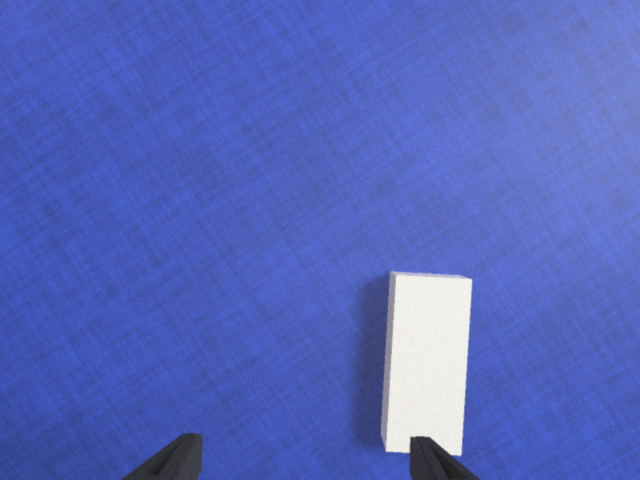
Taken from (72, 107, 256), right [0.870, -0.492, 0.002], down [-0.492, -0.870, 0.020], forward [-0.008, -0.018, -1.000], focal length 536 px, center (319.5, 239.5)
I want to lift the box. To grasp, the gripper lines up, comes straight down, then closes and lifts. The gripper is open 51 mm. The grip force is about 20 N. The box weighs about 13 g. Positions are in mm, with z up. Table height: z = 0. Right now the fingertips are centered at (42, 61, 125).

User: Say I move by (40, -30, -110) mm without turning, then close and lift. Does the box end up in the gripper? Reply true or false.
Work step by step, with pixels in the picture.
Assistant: Open fingertips: (365, 365) and (478, 366)
Their height above the table: 15 mm
Way in: clear.
The fingers overlap it by 6 mm from their tips.
Width at the pads: 33 mm
Once gripped, the pads press on it head-on.
Weight: about 13 g
Center of mass: (424, 359), 2 mm horizontally from the middle of where it's gripped
The pads can hold that.
Answer: true

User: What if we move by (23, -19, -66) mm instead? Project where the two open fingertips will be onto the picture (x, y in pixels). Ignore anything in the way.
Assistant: (320, 391) and (458, 392)

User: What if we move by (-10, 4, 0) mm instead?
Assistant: (157, 457) and (364, 459)

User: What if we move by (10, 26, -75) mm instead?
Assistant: (233, 301) and (365, 303)

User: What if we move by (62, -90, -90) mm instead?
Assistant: (486, 475) and (608, 477)
